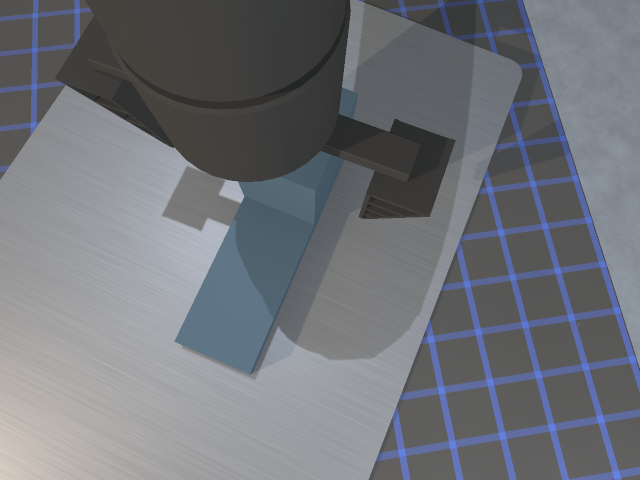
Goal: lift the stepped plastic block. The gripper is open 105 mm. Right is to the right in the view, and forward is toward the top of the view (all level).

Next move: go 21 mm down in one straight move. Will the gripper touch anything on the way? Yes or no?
No
